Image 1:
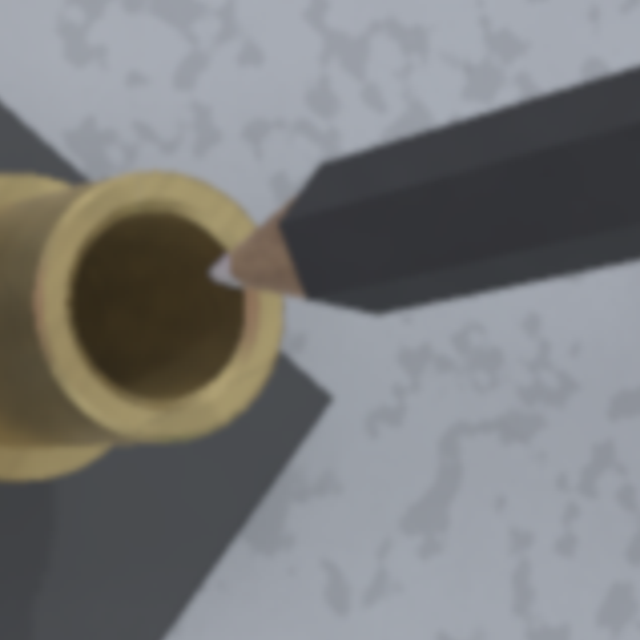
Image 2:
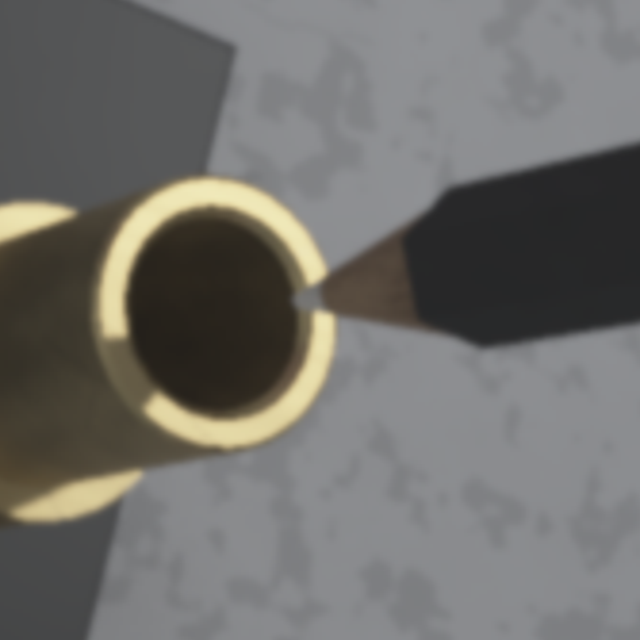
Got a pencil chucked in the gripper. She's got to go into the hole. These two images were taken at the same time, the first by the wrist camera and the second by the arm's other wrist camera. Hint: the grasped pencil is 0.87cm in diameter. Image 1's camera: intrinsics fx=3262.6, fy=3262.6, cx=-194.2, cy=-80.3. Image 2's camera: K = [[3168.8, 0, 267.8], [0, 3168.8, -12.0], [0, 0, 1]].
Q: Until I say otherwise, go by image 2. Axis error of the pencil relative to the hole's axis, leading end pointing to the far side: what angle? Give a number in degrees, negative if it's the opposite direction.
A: -3

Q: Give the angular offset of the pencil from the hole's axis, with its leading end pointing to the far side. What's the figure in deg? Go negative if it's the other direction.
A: -3

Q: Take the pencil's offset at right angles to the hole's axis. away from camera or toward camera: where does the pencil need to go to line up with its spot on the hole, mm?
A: toward camera, 1.6 mm
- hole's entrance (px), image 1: [163, 304]
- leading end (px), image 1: [218, 272]
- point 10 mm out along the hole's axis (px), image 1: [234, 294]
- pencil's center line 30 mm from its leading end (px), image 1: [490, 202]
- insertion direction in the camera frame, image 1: [-0.30, 0.17, 0.94]
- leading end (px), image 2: [300, 301]
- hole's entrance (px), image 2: [220, 311]
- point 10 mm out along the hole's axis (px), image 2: [308, 288]
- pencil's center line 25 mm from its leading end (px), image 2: [579, 245]
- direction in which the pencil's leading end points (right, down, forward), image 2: [-0.55, 0.19, 0.81]
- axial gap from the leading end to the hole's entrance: 0.0063 m
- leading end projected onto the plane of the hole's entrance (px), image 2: [245, 315]
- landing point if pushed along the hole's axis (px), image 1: [174, 280]
